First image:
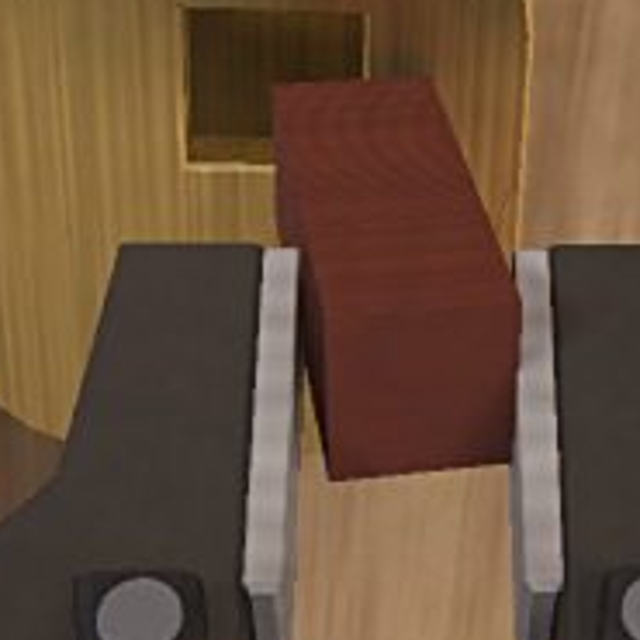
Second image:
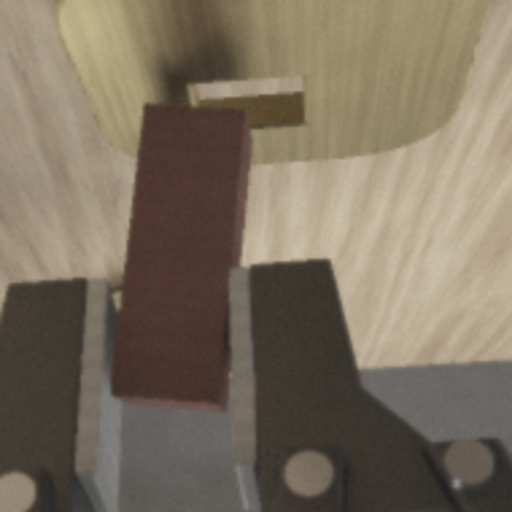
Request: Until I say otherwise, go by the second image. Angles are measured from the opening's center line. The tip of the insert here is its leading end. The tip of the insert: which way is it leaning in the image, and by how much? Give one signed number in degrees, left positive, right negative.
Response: -9°

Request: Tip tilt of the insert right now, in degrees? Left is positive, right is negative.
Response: -9°

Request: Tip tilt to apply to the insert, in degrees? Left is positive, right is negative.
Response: +9°

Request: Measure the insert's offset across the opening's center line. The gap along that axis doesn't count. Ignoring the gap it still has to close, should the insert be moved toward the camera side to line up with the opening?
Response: No

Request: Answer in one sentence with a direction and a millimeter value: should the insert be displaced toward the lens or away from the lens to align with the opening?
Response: It should be displaced 2.8 mm away from the lens.

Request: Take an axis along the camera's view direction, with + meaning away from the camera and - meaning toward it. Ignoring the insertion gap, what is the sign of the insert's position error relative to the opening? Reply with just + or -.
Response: -

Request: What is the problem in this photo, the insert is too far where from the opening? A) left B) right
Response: A

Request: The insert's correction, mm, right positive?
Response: 6.2 mm

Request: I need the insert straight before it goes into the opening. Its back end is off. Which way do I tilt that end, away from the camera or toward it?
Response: Toward the camera.

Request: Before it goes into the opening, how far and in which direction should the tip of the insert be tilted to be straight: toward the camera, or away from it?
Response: 6° away from the camera

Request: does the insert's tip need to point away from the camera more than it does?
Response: yes
